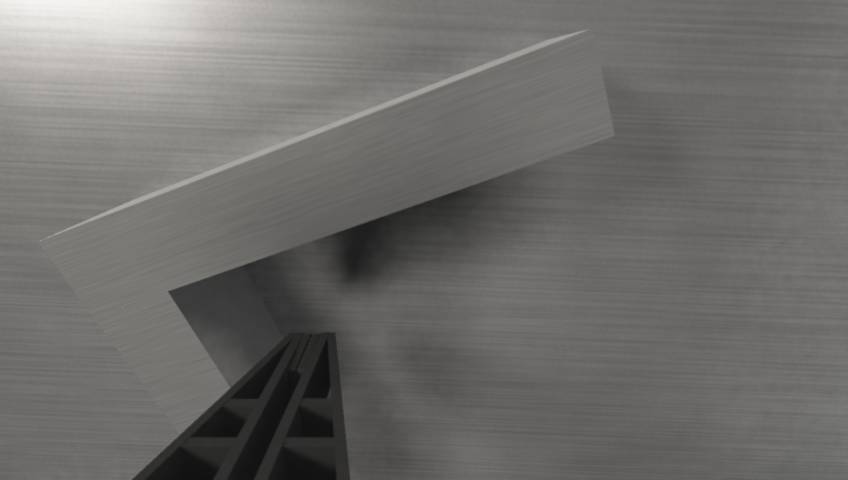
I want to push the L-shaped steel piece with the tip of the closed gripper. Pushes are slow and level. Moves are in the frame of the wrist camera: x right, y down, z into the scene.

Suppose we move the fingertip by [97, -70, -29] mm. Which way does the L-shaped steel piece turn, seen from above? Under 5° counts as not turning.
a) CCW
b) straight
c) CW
b

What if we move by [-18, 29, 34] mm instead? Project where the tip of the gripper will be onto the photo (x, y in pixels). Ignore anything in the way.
[286, 412]
